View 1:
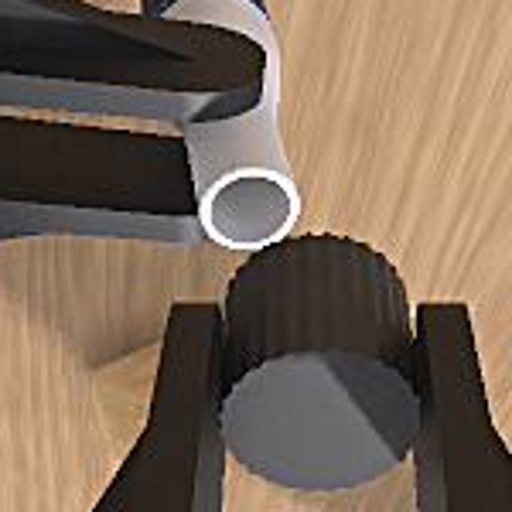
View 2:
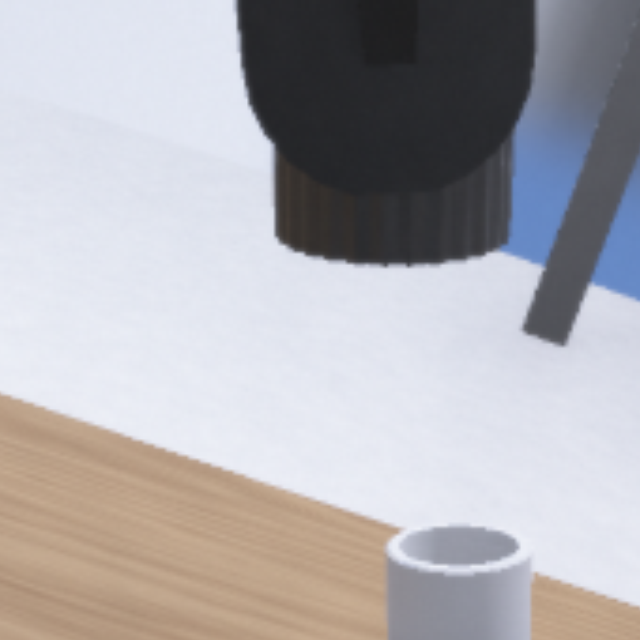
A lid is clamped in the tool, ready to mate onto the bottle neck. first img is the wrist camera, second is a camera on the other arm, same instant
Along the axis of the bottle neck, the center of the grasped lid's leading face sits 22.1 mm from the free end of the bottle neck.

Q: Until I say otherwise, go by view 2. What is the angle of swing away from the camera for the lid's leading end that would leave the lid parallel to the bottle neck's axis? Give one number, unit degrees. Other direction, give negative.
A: -9

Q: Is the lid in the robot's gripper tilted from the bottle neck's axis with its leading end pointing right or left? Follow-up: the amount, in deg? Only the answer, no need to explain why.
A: Left, 2°

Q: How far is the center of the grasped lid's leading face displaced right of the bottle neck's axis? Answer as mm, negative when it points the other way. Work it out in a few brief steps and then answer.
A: Leading end at (392,232), bottle neck at (458,545)
Gap along the axis ≈ 22.1 mm
Pushed straight on, it lands at (395,533)
Its miss has a component of 63.0 px left
Scale that way ≈ 13.81 px/mm
Offset = 63.0 / 13.81 = 4.6 mm
So: -4.6

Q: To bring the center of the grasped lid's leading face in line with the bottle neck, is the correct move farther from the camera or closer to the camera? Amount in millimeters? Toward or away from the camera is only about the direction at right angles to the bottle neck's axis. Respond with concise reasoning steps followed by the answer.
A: View 2: leading end at (392,232), bottle neck at (458,545)
View 1: leading end at (316,305), bottle neck at (250,210)
Let g be the gap along the axis, d the offset away from view 2's camera, and s the offset to the right in view 2
s ≈ -4.6 mm
In view 2 it looks 21.6 mm out along the axis: 0.94 g + 0.33 d + 0.01 s = 21.6
In view 1 it looks 3.7 mm across the axis (right is positive): 0.97 d - 0.24 s = 3.7
Solving: g = 22.1 mm, d = 2.7 mm
So: Closer, 2.7 mm
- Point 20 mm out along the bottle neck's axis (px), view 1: (280,332)
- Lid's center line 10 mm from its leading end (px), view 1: (319,382)
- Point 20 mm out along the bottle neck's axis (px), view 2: (458,266)
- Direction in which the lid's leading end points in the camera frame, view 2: [-0.03, 0.90, 0.43]
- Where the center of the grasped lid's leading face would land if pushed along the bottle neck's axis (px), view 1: (277,172)
